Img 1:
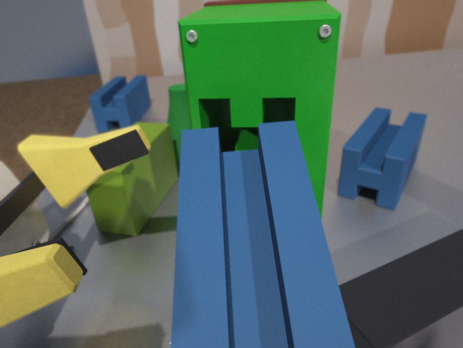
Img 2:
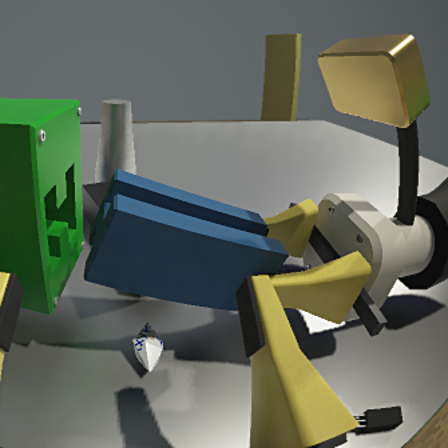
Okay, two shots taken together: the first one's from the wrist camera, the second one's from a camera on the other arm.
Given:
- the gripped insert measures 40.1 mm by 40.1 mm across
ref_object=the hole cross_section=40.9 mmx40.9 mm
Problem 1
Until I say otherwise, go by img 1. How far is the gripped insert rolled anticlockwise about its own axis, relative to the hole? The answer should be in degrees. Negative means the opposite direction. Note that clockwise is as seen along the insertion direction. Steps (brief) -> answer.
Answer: Across its tip, its midline runs from (193, 165) to (287, 157)
Matched to the hole, that would run from (193, 165) to (287, 157)
So it's rolled about 0°
So: 0
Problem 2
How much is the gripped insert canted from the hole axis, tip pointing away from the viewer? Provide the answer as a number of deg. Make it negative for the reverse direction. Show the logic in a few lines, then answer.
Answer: Tip at (240, 161)
50 mm back along its center line: (252, 281)
If it were straight, that would be at (221, 246)
The difference has a component of 36.2 px away from the viewer
At about 2.49 px/mm, that's 36.2 / 2.49 = 14.5 mm
Its rear end leans asin(14.5 / 50) = 17° that way, so its tip points toward the viewer
So: -17
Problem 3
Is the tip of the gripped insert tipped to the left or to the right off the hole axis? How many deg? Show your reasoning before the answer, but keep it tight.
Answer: Tip at (240, 161)
50 mm back along its center line: (252, 281)
If it were straight, that would be at (221, 246)
The difference has a component of 38.5 px to the right
At about 3.43 px/mm, that's 38.5 / 3.43 = 11.2 mm
Its rear end leans asin(11.2 / 50) = 13° that way, so its tip points to the left
So: 13 degrees left
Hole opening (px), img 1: (247, 142)
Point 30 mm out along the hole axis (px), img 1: (240, 177)
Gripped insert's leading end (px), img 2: (99, 221)
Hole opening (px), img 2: (63, 216)
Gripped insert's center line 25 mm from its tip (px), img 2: (149, 236)
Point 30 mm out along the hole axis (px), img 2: (125, 223)
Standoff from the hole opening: 18.4 mm
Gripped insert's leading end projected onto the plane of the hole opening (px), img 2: (62, 216)
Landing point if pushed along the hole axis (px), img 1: (244, 141)
